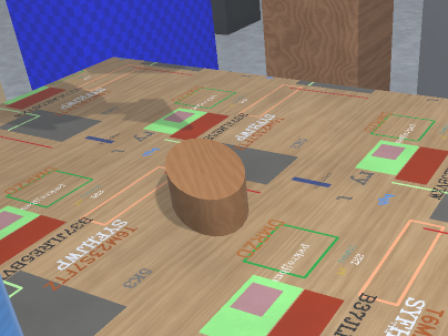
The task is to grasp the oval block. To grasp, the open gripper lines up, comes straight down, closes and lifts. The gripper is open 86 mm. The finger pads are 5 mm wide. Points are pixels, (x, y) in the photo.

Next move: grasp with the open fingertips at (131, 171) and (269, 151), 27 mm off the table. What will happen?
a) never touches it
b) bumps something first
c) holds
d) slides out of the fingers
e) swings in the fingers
a
